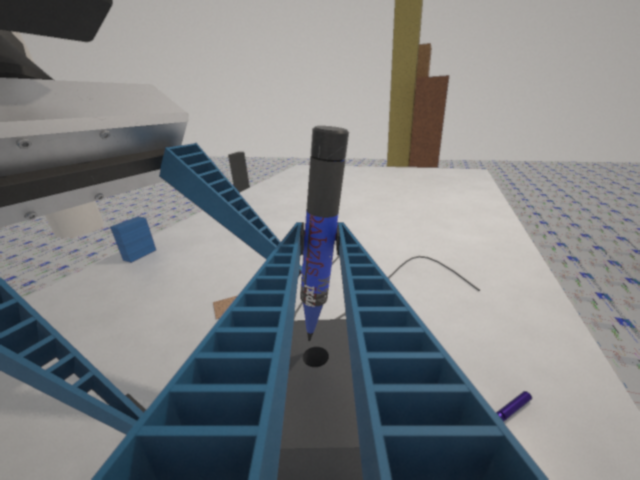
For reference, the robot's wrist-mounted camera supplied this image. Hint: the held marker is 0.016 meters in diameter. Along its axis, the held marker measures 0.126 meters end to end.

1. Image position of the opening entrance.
[315, 356]
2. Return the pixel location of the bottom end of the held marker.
[309, 340]
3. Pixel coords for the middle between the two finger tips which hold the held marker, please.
[319, 231]
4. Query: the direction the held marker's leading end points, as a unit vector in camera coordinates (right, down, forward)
[-0.09, 0.88, 0.46]
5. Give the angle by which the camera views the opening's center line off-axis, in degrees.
42.8°
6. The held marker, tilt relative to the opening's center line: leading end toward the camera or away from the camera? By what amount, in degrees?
Away, 2.9°
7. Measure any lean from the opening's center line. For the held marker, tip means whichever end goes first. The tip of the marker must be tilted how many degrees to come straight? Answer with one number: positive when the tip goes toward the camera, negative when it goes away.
+2.9°
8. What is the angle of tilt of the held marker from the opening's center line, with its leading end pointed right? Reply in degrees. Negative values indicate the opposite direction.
-7.8
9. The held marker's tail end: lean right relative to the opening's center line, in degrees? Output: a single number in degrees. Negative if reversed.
7.8
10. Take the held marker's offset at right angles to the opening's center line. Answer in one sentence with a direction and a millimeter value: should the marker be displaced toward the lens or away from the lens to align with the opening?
It should be displaced 5.5 mm toward the lens.
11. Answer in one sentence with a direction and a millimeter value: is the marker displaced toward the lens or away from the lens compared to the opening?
It is displaced 5.5 mm away from the lens.
